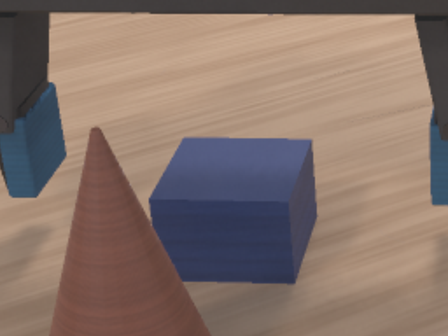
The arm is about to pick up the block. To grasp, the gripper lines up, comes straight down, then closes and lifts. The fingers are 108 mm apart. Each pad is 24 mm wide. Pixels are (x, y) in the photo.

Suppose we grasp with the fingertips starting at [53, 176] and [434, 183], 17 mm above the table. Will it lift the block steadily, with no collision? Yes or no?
Yes
